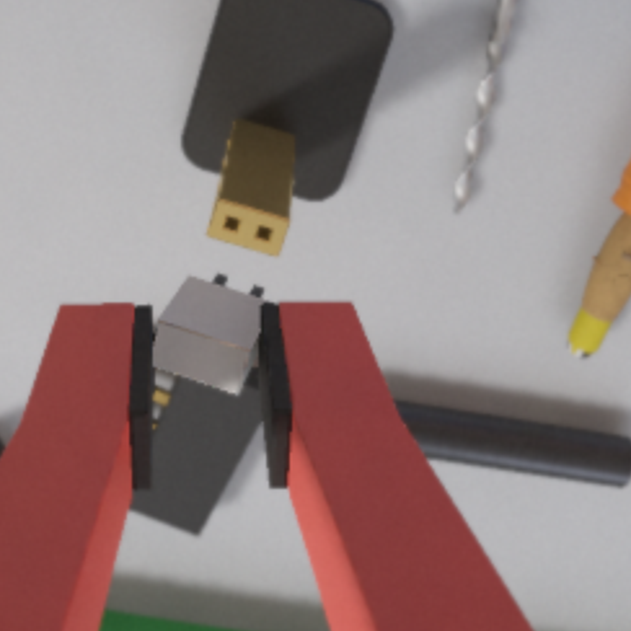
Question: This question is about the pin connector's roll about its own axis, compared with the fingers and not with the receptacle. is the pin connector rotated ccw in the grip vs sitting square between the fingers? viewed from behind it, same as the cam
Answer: no
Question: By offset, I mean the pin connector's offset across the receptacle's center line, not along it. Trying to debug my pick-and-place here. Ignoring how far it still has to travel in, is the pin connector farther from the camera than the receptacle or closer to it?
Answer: Closer
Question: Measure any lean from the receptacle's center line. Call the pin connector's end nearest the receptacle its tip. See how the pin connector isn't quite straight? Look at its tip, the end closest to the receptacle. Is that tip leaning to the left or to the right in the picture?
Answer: Right
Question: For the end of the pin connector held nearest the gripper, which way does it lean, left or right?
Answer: left
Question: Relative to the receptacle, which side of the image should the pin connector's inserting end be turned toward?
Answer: Left
